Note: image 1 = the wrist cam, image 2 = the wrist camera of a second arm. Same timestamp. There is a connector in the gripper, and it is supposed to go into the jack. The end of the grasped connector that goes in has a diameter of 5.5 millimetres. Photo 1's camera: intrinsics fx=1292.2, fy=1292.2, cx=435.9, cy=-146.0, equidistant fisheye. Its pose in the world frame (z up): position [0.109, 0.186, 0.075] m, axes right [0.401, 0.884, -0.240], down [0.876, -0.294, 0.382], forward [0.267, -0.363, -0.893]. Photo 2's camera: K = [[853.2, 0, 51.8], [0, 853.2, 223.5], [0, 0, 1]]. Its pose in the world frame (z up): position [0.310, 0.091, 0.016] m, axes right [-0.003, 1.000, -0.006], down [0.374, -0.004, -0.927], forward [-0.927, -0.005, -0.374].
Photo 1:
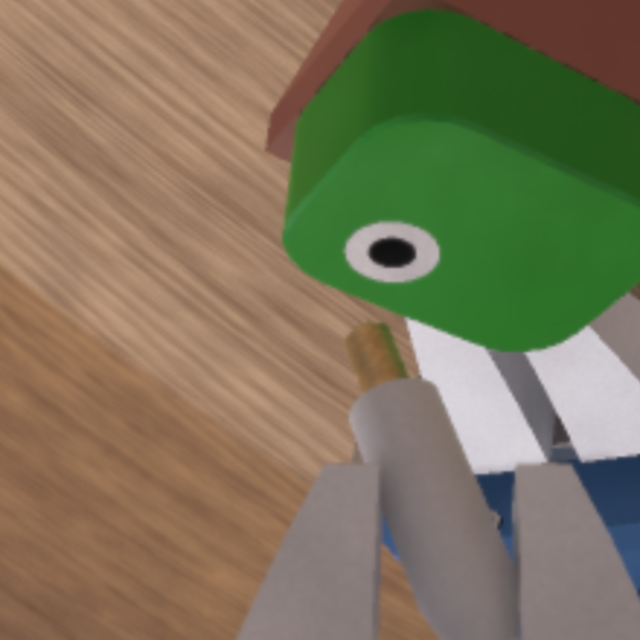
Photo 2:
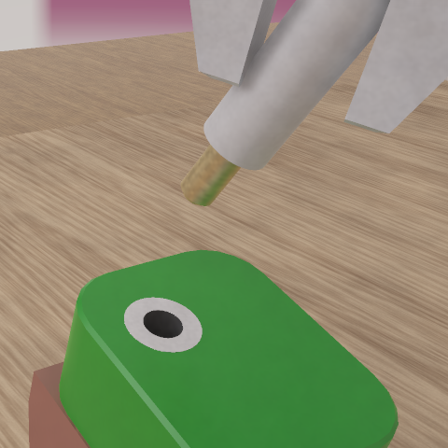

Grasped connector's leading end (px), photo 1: [365, 332]
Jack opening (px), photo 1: [392, 252]
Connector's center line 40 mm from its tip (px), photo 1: [484, 631]
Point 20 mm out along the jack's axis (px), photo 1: [387, 379]
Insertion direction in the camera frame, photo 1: [0.01, -0.53, 0.85]
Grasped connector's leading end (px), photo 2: [193, 195]
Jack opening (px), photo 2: [163, 324]
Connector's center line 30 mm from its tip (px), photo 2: [319, 36]
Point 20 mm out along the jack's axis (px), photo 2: [193, 219]
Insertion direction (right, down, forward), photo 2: [-0.14, 0.80, 0.58]
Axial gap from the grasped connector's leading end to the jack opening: 18.7 mm
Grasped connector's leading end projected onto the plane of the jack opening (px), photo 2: [166, 291]
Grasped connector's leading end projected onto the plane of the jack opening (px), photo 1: [372, 213]
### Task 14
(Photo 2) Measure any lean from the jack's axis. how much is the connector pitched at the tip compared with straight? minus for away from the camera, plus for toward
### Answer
-3°
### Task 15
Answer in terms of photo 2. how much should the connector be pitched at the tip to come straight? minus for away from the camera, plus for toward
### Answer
+3°
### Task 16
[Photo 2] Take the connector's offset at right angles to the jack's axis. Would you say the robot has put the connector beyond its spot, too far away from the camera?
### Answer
Yes
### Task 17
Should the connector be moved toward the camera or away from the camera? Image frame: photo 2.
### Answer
toward the camera
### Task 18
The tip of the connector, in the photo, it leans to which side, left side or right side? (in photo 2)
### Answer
left
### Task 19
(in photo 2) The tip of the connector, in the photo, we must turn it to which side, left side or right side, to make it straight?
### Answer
right
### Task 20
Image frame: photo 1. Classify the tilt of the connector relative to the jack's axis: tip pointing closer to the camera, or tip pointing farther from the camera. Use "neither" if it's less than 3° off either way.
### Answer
neither
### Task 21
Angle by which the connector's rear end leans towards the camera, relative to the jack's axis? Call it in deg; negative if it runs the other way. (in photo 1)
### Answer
2
